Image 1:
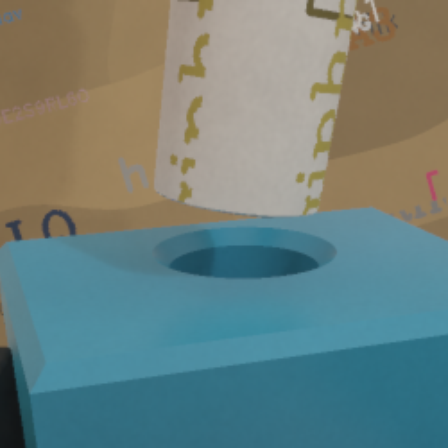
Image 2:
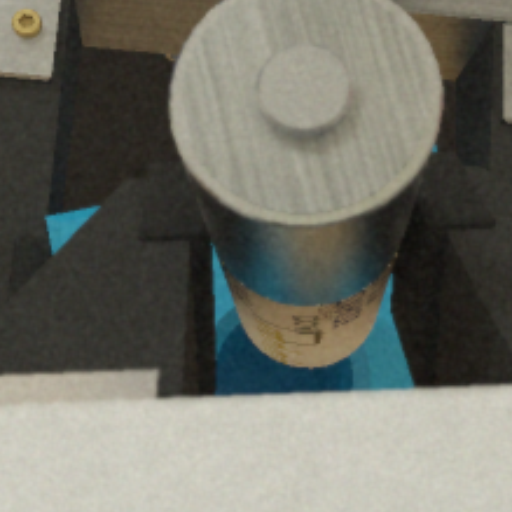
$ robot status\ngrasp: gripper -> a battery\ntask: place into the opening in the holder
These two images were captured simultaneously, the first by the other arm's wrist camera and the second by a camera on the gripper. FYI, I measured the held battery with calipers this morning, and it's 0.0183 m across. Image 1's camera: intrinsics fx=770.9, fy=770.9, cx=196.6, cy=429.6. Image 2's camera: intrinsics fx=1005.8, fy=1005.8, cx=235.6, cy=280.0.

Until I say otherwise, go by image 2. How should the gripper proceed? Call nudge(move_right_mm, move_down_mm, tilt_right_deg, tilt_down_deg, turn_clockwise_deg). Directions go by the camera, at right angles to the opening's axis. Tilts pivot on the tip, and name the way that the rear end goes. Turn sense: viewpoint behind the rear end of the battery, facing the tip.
nudge(-2.0, 8.5, 8, -2, 0)
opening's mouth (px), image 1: (243, 250)
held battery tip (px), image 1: (235, 200)
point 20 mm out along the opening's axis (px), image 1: (245, 74)
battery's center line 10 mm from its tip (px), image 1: (249, 102)
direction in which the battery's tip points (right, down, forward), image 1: [-0.12, 0.89, 0.45]
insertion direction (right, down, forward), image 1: [0.02, 0.88, 0.48]
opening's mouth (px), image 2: (285, 373)
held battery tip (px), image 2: (307, 297)
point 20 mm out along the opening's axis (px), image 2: (306, 345)
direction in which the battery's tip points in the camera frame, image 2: [0.07, 0.22, 0.97]
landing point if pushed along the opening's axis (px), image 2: (299, 311)
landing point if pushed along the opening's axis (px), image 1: (235, 271)
